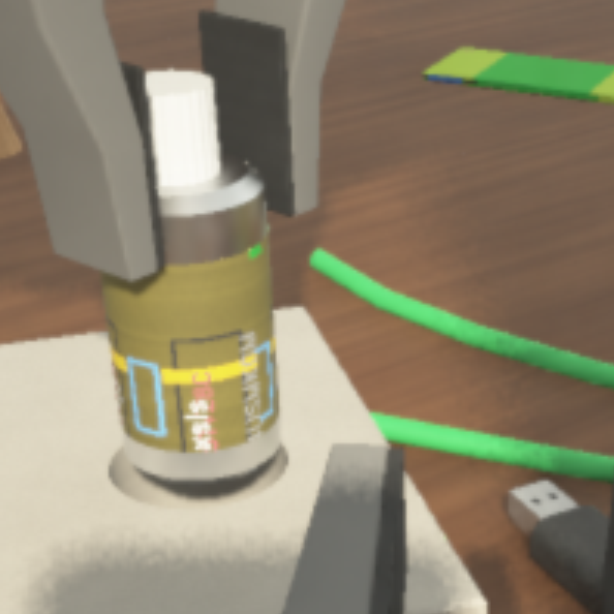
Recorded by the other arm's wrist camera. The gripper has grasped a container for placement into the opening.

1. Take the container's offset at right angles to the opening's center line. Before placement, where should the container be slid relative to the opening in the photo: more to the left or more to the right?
It should be slid more to the left.
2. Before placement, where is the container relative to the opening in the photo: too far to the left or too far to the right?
It's too far to the right.
